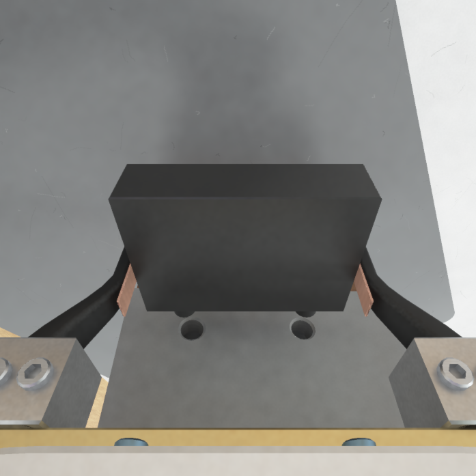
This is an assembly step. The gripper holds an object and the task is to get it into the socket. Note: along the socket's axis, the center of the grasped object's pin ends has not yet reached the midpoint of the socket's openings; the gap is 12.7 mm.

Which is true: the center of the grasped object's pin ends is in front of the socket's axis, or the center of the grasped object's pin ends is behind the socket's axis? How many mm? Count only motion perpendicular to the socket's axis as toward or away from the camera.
0.5 mm in front
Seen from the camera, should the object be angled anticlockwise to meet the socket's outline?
Yes
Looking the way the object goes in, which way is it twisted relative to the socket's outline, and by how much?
Clockwise, 4°
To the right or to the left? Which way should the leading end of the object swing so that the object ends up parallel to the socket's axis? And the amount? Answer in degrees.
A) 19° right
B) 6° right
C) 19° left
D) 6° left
D
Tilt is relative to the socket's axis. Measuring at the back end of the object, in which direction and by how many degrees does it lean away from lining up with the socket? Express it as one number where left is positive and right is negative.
+6°
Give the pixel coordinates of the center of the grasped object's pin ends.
(245, 309)
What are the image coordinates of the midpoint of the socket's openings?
(248, 328)
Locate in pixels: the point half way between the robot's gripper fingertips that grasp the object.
(245, 238)
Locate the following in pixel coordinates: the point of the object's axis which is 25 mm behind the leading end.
(245, 261)
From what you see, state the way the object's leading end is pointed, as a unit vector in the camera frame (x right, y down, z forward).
[0.00, 0.73, 0.68]
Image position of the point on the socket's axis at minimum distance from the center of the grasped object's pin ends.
(252, 309)
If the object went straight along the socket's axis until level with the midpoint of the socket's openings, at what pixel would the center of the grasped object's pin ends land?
(241, 328)
